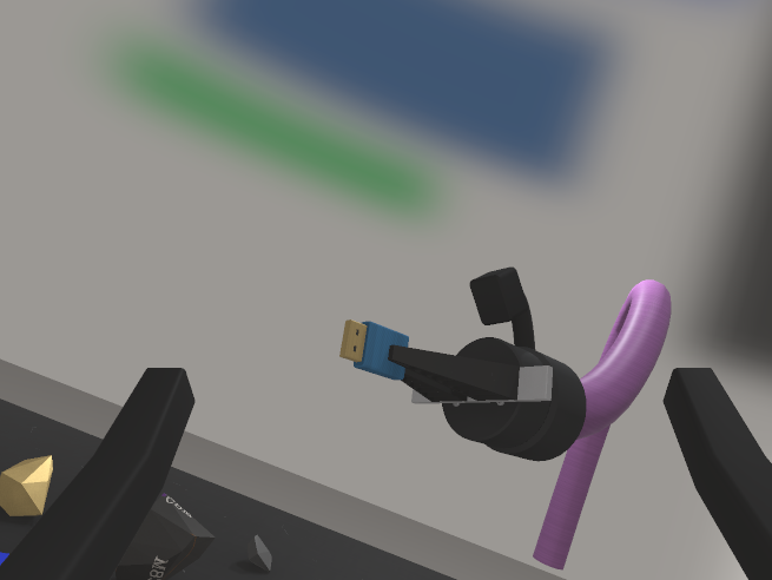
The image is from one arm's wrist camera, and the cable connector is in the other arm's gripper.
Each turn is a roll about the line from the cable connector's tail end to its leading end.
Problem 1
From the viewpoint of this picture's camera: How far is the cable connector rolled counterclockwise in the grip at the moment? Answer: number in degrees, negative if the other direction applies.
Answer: 0
